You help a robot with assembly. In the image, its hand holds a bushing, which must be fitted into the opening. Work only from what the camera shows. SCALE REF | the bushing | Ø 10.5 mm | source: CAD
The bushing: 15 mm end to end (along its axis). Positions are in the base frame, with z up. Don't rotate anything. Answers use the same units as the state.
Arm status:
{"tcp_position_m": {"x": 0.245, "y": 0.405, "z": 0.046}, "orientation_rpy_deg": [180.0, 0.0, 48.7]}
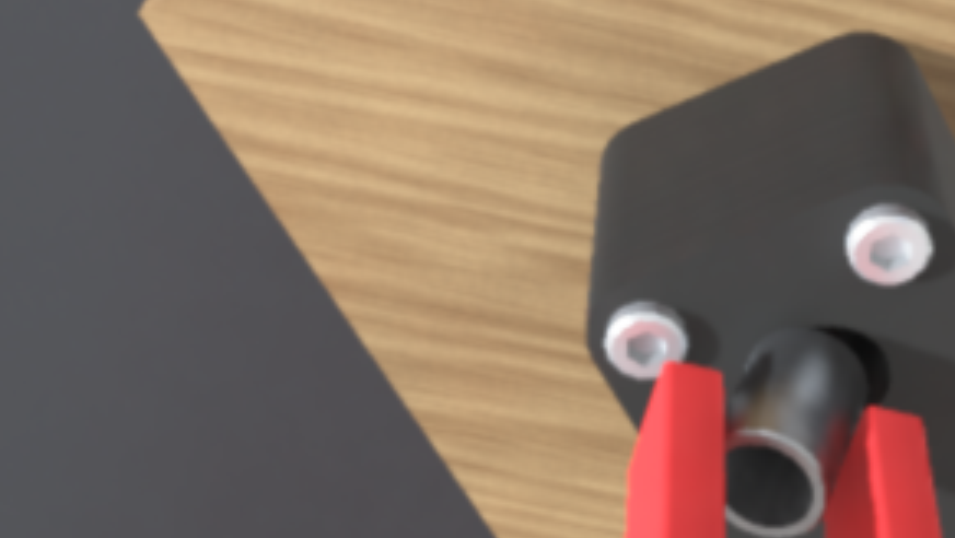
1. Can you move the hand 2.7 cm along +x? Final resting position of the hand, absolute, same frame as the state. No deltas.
{"x": 0.272, "y": 0.405, "z": 0.046}

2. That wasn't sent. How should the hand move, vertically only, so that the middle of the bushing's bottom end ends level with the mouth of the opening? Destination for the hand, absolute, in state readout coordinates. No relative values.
{"x": 0.245, "y": 0.405, "z": 0.044}
